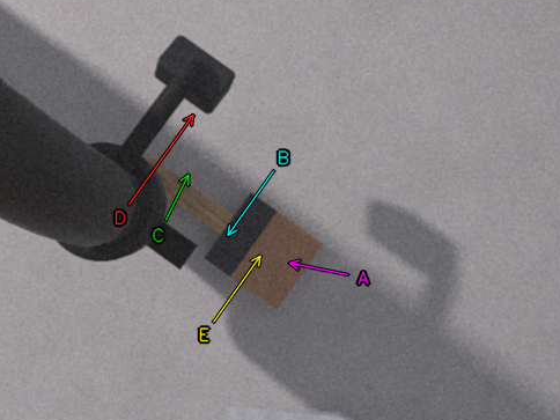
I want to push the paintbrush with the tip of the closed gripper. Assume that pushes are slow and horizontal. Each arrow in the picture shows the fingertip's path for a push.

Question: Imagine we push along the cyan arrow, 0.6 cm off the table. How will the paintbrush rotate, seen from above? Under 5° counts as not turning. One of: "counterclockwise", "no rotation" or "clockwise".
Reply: no rotation
